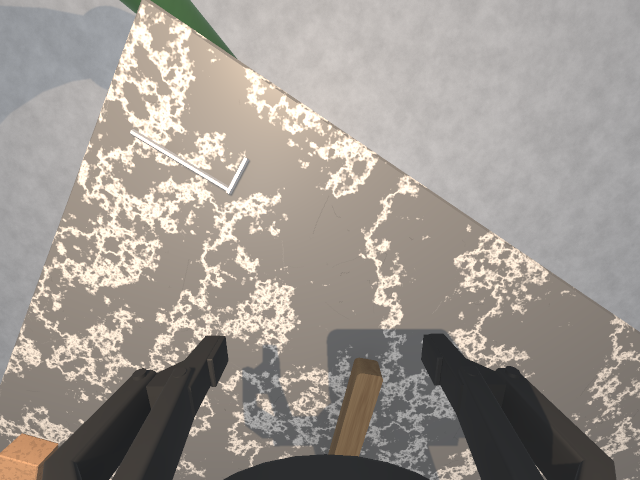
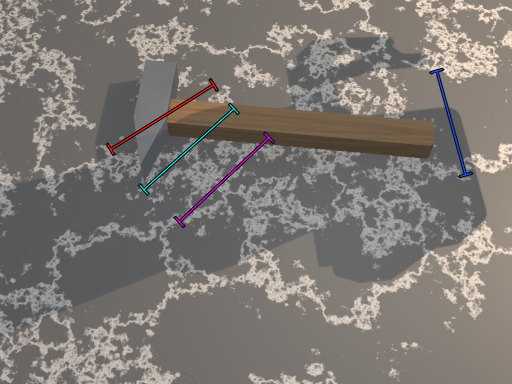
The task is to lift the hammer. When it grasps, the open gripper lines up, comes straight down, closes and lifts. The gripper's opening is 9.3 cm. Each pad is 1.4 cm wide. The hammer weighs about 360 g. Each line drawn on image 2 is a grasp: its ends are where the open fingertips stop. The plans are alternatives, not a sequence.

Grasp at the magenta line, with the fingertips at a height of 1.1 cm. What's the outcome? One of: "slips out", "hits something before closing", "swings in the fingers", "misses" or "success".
hits something before closing

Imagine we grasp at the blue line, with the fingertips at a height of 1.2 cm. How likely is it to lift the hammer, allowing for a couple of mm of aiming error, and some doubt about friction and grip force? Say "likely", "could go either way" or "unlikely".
unlikely

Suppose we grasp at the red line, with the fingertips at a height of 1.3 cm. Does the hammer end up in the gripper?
Yes
